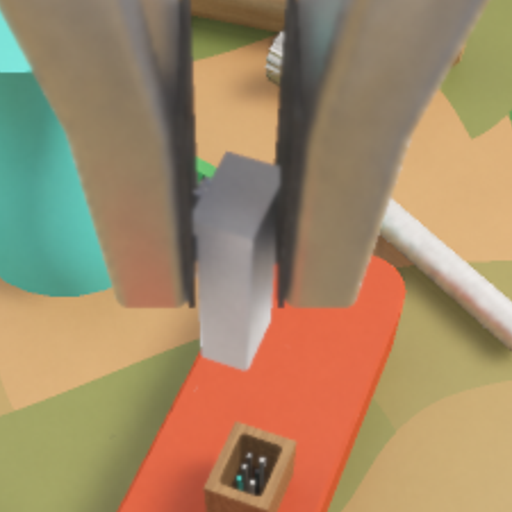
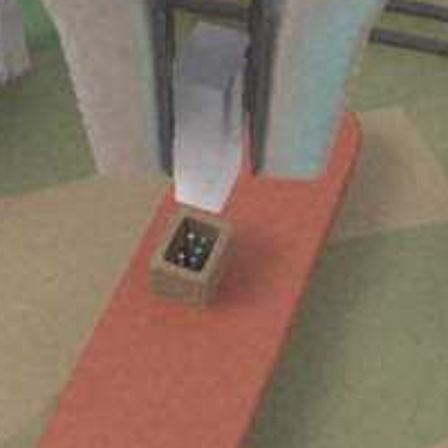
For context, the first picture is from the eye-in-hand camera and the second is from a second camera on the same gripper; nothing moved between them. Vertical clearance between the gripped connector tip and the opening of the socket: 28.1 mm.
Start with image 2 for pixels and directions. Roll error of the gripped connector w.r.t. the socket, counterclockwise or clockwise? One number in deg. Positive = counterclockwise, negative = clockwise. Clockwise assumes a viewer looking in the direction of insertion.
1
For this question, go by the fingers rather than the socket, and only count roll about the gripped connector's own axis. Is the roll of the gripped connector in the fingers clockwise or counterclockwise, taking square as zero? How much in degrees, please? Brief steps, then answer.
Across its leading end, its midline runs from (187,176) to (230,190)
Square in the fingers, that would run from (185,183) to (232,183)
So it's rolled about 22° clockwise
Answer: 22° clockwise
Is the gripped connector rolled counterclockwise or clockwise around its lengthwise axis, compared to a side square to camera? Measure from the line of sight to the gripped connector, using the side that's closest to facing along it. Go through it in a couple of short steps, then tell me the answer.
Across its leading end, its midline runs from (187,176) to (230,190)
Square to the camera, that would run from (185,183) to (232,183)
So it's rolled about 21° clockwise
Answer: clockwise
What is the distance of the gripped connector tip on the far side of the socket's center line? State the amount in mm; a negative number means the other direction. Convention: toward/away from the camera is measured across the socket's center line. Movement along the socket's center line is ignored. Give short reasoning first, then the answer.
Image 2: leading end at (208,183), socket at (192,244)
Image 1: leading end at (236,337), socket at (250,464)
Let g be the gap along the axis, d the offset away from image 2's camera, and s the offset to the right in image 2
s ≈ 2.5 mm
In image 2 it looks 9.8 mm out along the axis: 0.53 g + 0.85 d - 0.01 s = 9.8
In image 1 it looks 19.0 mm out along the axis: 0.49 g - 0.87 d + 0.01 s = 19.0
Solving: g = 28.1 mm, d = -6.0 mm
Answer: -6.0
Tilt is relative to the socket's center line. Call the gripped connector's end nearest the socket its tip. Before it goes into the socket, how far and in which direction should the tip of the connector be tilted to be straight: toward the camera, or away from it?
2° away from the camera
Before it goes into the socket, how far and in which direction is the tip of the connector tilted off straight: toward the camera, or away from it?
2° toward the camera
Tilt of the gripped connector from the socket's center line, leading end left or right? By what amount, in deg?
1° right
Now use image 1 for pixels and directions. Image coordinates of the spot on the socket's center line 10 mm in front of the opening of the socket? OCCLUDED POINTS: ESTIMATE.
(251,435)
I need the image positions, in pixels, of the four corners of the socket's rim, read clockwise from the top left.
(240,432), (283,446), (261,498), (217,483)
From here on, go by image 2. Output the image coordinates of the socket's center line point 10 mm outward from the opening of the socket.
(193,215)
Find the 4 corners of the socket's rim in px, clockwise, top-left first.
(184,215), (222,228), (201,274), (161,259)
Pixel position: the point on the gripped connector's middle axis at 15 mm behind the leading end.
(209,120)
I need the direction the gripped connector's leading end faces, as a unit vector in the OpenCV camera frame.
[0.00, 0.40, 0.92]
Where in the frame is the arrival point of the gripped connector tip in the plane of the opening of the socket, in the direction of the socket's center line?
(204,270)
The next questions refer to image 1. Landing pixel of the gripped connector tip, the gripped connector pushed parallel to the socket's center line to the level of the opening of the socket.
(237,435)
